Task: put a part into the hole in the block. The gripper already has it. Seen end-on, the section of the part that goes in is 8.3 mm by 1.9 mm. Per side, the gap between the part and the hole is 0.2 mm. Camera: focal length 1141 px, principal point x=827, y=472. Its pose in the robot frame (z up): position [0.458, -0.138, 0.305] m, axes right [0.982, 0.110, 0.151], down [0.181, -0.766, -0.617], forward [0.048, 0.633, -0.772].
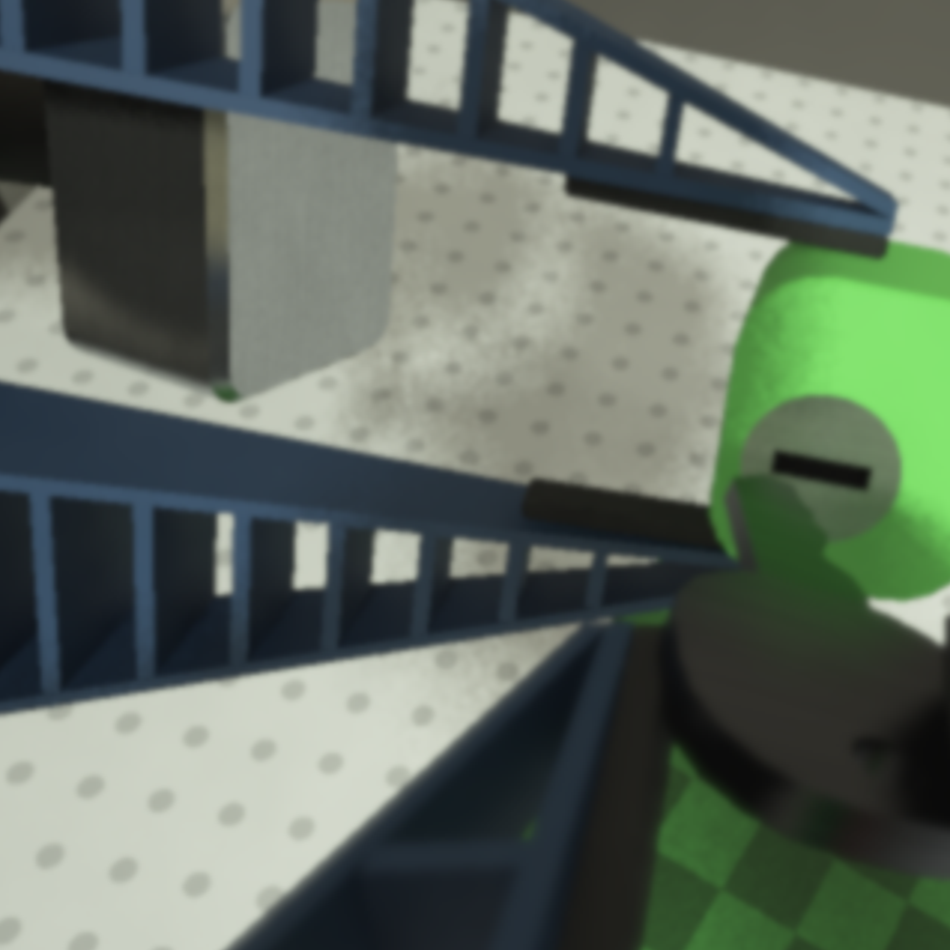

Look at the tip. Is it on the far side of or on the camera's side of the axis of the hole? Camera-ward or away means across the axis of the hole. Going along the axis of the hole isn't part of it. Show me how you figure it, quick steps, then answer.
Tip at x=773, y=489, hole at x=821, y=470
Gap along the axis ≈ 11.9 mm
Pushed straight in, it lands at x=785, y=432
Its miss has a component of 31.9 px towards the camera
Scale that way ≈ 10.5 px/mm
Offset = 31.9 / 10.5 = 3.0 mm
=> Camera's side
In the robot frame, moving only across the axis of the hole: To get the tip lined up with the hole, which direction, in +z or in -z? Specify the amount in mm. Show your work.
Move right ≈ 3.7 mm, along [1.00, 0.00, 0.03]
Move away from the camera ≈ 3.0 mm, along [0.03, -0.45, -0.89]
z: 3.7 × 0.03 + 3.0 × -0.89 = -2.6 mm
=> -z, 2.6 mm
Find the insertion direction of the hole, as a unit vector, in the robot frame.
[0.01, 0.89, -0.45]
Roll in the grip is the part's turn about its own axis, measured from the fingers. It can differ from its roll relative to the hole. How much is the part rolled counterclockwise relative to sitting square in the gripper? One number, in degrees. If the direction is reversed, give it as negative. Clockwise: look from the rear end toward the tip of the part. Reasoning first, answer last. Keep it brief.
Across its tip, its midline runs from x=758, y=484 to x=787, y=494
Square in the fingers, that would run from x=757, y=490 to x=789, y=487
So it's rolled about 26° clockwise
=> -26
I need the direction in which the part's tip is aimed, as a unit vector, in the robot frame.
[-0.21, 0.86, -0.47]
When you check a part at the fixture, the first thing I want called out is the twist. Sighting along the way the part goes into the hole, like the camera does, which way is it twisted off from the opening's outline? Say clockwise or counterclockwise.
clockwise
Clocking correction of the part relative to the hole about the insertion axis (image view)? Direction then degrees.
CCW 14 deg
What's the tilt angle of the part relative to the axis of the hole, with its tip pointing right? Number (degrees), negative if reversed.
-13
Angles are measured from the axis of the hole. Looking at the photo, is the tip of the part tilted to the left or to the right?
To the left.
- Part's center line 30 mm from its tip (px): x=853, y=721
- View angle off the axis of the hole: 24°
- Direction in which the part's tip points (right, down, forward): [-0.19, -0.40, 0.90]
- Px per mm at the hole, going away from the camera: 10.4
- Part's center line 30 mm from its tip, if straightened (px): x=724, y=722
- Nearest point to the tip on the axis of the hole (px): x=813, y=531
